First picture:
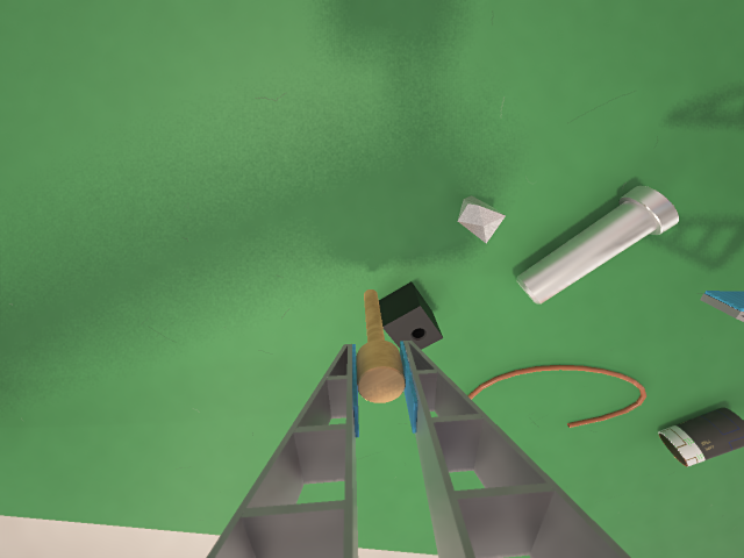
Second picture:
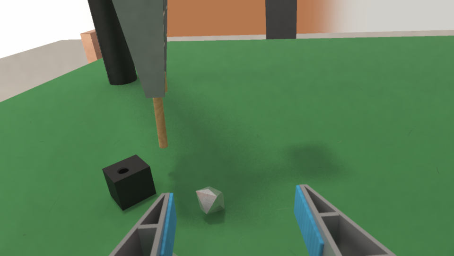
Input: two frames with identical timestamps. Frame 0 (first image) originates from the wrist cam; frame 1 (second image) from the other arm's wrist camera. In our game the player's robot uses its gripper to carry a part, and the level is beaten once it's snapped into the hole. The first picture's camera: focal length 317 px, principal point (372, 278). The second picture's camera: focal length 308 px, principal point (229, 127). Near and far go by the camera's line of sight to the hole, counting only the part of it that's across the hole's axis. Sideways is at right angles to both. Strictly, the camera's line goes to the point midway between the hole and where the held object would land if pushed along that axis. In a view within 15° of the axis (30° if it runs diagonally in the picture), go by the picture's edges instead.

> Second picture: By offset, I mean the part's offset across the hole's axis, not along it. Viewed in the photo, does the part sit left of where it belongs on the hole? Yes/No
No
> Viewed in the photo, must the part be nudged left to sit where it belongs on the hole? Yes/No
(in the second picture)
Yes
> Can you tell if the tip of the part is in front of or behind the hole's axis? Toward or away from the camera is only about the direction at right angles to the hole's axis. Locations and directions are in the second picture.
behind
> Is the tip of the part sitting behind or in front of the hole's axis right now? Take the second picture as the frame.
behind
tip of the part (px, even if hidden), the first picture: (370, 294)
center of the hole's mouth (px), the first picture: (418, 334)
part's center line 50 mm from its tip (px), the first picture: (377, 351)
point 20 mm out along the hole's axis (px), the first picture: (425, 356)
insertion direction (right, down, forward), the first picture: [-0.08, -0.50, 0.86]
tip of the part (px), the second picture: (163, 146)
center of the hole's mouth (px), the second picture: (123, 170)
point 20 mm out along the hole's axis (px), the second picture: (117, 149)
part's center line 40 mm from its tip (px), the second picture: (158, 106)
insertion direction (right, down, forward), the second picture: [0.08, 0.89, 0.46]
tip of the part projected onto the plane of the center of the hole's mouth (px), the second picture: (163, 146)
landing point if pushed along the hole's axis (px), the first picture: (370, 294)
